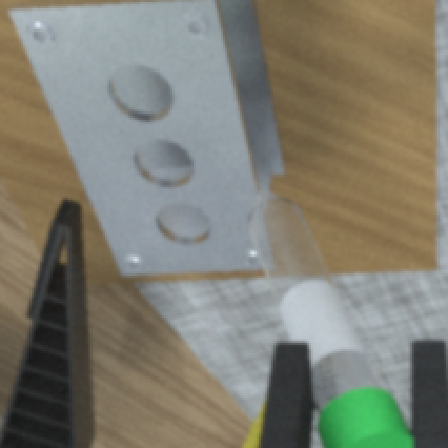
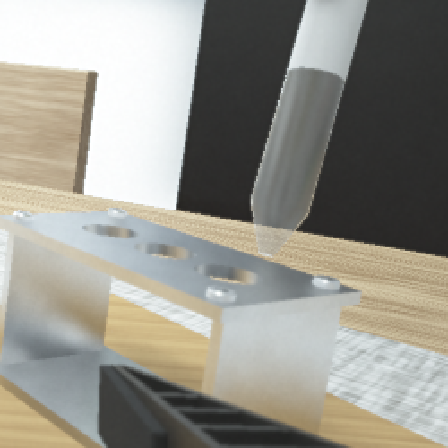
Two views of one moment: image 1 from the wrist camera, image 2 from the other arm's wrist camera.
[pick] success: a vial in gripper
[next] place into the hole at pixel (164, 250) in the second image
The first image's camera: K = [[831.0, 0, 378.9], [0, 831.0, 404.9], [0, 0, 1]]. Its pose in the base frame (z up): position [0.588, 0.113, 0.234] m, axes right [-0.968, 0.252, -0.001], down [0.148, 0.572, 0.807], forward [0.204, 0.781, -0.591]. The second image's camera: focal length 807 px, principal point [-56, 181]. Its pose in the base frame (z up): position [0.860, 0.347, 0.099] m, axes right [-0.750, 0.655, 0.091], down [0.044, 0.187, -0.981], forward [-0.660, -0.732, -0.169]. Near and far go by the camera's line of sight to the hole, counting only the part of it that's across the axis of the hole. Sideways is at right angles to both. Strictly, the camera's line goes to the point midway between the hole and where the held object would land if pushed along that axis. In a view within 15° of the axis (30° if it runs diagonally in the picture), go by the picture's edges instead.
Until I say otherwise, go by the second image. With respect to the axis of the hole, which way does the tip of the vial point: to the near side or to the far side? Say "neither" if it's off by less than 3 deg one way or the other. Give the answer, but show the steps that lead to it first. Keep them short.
If it were straight, the vial would be seen about 78° from end-on
It's seen about 97° from end-on
Its back end leans 97 - 78 = 19° to the far side, so its tip points to the near side
So: Near side
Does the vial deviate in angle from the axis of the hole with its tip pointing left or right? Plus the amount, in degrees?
Left, 7 deg
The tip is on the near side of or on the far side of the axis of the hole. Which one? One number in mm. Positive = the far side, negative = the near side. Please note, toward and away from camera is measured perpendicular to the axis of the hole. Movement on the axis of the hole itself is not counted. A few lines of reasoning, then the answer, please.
The second image: tip at [265, 254], hole at [164, 250]
The first image: tip at [264, 196], hole at [164, 164]
Let g be the gap along the axis, d the offset away from the second image's camera, and s the offset to the right in the second image
s ≈ 24.9 mm
In the second image it looks 2.9 mm out along the axis: 0.98 g + 0.22 d - 0.01 s = 2.9
In the first image it looks 0.2 mm out along the axis: 0.64 g - 0.7 d + 0.32 s = 0.2
Solving: g = 0.6 mm, d = 11.6 mm
So: 11.6
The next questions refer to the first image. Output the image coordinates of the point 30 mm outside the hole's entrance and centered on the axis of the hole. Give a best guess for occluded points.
[145, 241]
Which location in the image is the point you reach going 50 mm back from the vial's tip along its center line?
[310, 306]
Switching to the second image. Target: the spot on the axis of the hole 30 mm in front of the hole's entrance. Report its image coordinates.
[180, 136]
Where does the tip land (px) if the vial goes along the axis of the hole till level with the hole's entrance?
[265, 257]
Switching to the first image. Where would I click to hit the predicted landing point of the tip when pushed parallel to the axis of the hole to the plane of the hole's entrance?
[264, 194]
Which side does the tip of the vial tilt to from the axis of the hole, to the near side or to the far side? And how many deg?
Far side, 13 deg
